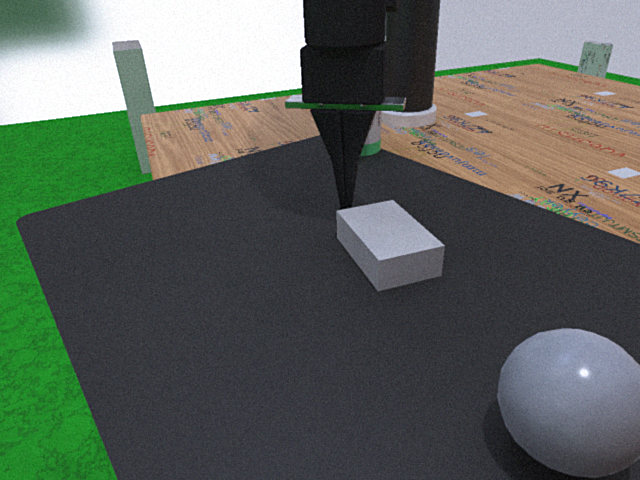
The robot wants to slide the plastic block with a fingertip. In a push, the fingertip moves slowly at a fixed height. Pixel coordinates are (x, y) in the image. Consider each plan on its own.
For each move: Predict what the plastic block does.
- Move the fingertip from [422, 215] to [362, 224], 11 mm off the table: It slides, and turns counterclockwise by about 30° (seen from above).
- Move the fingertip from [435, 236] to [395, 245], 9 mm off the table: It slides along with almost no turn.
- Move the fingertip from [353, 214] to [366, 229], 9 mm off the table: It slides along with almost no turn.
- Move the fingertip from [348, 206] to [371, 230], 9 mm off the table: It slides along with almost no turn.
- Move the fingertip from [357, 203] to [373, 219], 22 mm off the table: It slides along with almost no turn.
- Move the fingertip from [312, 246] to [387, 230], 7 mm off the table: It slides, and turns clockwise by about 45° (seen from above).
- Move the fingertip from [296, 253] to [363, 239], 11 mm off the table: It slides, and turns clockwise by about 15° (seen from above).
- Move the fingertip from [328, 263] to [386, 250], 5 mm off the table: It slides along with almost no turn.
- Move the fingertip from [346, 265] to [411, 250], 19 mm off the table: It slides, and turns counterclockwise by about 35° (seen from above).
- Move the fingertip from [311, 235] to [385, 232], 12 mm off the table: It slides, and turns clockwise by about 35° (seen from above).
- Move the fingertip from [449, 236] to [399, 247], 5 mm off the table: It slides along with almost no turn.
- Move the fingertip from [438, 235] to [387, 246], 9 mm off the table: It slides along with almost no turn.
